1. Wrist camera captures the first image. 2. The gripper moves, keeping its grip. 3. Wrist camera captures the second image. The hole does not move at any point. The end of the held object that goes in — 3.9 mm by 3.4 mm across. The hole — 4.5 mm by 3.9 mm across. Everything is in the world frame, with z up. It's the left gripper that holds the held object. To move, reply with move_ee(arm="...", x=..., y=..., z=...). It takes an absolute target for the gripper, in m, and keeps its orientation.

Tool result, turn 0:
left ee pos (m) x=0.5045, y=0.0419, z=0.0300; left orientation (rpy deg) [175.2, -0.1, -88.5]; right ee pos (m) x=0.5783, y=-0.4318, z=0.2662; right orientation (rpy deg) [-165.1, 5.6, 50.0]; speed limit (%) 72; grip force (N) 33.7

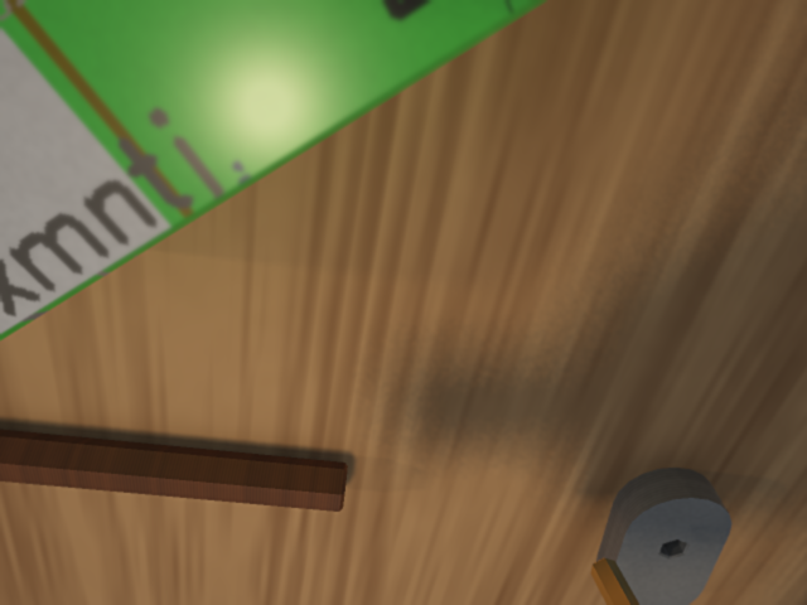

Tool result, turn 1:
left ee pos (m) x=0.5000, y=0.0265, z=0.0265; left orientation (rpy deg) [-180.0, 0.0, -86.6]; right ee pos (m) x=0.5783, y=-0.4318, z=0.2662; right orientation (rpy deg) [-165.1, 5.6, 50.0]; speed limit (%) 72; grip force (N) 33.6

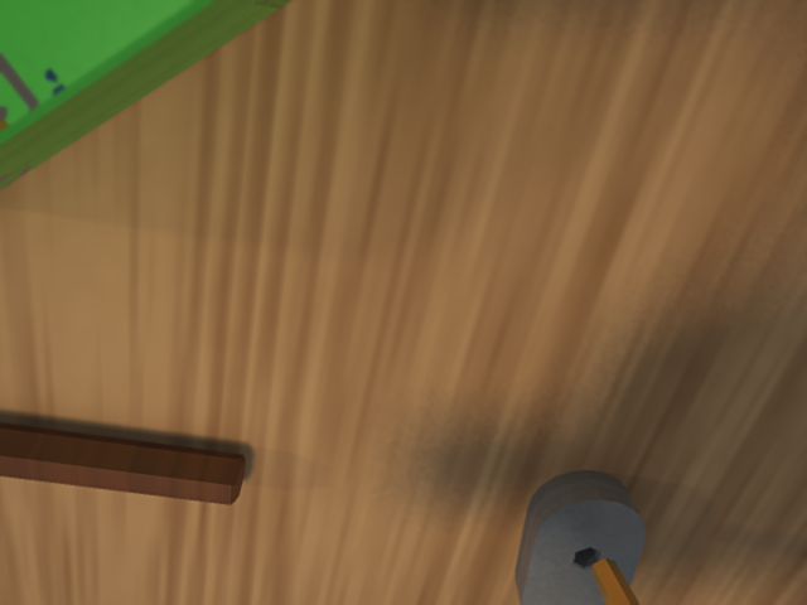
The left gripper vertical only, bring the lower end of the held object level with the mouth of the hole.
move_ee(arm="left", x=0.5000, y=0.0265, z=0.0223)
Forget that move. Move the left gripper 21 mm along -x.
move_ee(arm="left", x=0.4790, y=0.0265, z=0.0265)
